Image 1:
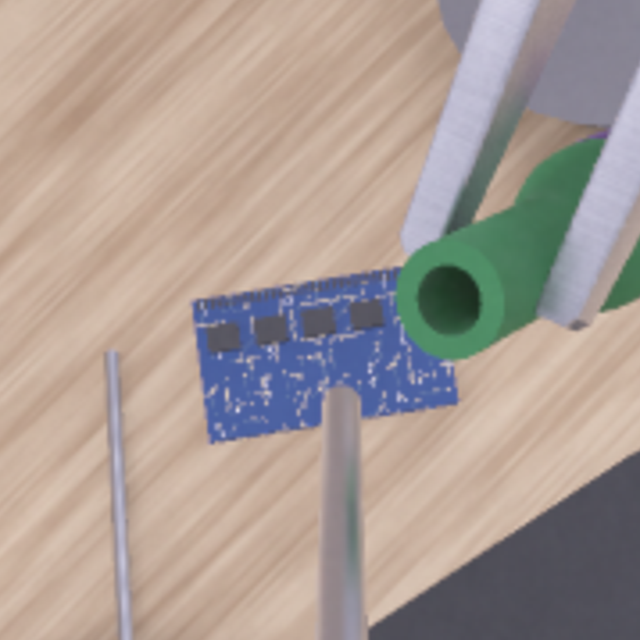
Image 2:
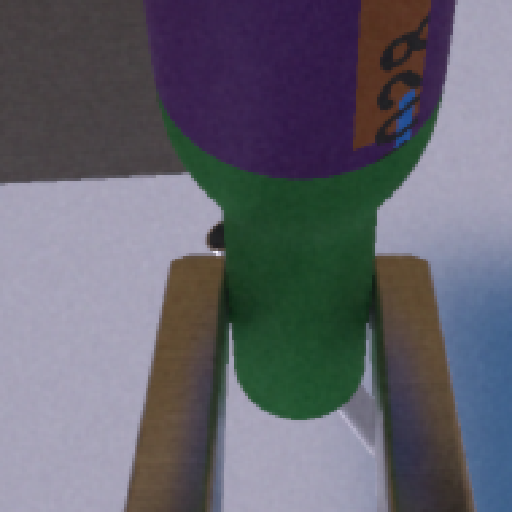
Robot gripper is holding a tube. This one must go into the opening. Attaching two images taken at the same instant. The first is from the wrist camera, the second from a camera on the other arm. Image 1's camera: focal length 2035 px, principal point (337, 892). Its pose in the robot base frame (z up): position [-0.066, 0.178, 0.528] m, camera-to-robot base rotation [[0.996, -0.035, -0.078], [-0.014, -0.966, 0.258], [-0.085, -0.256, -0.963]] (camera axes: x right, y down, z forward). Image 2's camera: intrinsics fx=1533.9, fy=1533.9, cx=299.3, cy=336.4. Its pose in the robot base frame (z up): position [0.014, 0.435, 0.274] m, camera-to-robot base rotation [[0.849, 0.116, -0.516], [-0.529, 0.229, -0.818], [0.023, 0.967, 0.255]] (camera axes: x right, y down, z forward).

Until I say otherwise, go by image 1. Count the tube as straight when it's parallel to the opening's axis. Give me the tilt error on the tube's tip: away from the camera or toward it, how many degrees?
Away from the camera, 24°
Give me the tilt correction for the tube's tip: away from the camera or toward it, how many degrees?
Toward the camera, 24°
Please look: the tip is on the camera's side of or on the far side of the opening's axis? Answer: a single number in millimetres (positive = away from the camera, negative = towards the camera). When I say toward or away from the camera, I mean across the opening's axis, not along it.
18.0
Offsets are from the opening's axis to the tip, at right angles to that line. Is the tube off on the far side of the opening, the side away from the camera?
Yes
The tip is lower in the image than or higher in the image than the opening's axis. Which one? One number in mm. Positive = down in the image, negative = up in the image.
4.8
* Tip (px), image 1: (341, 404)
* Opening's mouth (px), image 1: (449, 300)
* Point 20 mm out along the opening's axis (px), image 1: (374, 338)
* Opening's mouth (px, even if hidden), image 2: (299, 360)
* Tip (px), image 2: (224, 234)
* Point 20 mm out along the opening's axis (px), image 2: (299, 439)
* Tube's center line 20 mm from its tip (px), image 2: (300, 333)
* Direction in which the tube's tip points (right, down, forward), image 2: [-0.42, -0.55, -0.72]
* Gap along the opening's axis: 1.7 mm
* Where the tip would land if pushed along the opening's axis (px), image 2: (223, 226)
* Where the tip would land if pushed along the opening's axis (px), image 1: (348, 400)
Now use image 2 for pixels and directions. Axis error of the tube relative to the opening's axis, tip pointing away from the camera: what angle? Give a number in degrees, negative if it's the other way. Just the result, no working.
11
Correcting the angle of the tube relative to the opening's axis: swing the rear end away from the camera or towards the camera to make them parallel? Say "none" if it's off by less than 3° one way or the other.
Away
